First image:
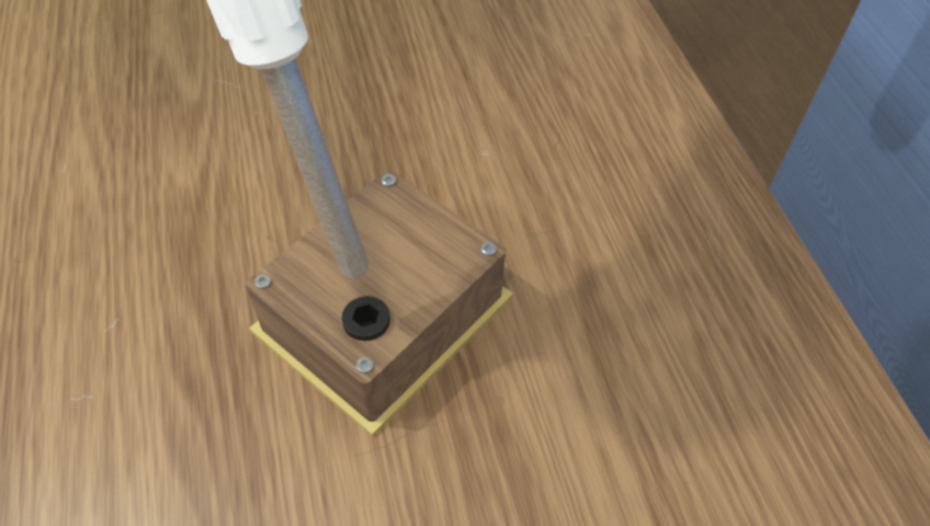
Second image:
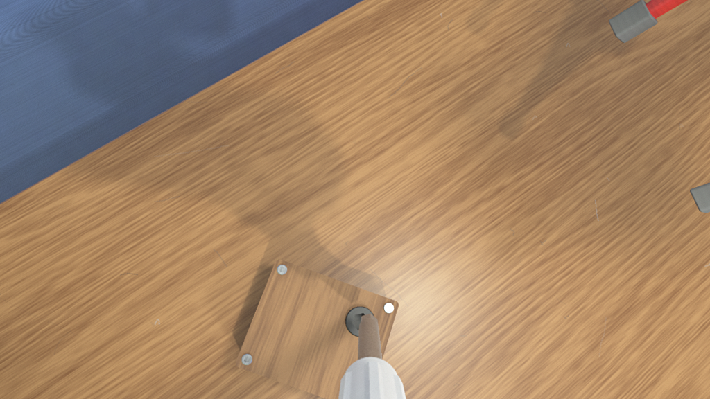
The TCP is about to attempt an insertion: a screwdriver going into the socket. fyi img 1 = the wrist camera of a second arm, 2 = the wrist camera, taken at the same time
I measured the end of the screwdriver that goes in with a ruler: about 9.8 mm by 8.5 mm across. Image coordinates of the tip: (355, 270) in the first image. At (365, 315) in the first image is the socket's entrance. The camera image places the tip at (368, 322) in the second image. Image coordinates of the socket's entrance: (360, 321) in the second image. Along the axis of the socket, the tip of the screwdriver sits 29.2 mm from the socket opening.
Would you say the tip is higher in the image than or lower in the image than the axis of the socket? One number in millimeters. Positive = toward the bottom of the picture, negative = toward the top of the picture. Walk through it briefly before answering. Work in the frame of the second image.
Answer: Tip at (368, 322), socket at (360, 321)
Gap along the axis ≈ 29.2 mm
Pushed straight in, it lands at (362, 322)
Its miss has a component of 0.6 px toward the bottom of the picture
Scale that way ≈ 1.77 px/mm
Offset = 0.6 / 1.77 = 0.3 mm
Answer: +0.3
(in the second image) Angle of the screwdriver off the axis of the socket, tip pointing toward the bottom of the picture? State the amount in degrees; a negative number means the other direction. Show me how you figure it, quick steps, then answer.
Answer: Tip at (368, 322)
50 mm back along its center line: (369, 354)
If it were straight, that would be at (383, 322)
The difference has a component of 32.5 px toward the bottom of the picture
At about 2.52 px/mm, that's 32.5 / 2.52 = 12.9 mm
Its rear end leans asin(12.9 / 50) = 15° that way, so its tip points toward the top of the picture
Answer: -15
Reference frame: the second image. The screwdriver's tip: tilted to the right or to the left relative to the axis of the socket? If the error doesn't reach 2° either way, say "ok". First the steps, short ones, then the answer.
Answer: Tip at (368, 322)
50 mm back along its center line: (369, 354)
If it were straight, that would be at (383, 322)
The difference has a component of 13.8 px to the left
At about 2.39 px/mm, that's 13.8 / 2.39 = 5.8 mm
Its rear end leans asin(5.8 / 50) = 7° that way, so its tip points to the right
Answer: Right
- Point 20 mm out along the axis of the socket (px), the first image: (360, 283)
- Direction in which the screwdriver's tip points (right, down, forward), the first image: [0.18, 0.73, 0.66]
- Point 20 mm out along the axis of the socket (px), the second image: (364, 321)
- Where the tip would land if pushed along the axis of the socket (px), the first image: (363, 317)
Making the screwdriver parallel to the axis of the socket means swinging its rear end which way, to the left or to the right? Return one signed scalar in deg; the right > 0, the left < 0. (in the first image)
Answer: +9
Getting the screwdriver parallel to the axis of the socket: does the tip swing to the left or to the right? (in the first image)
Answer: Left
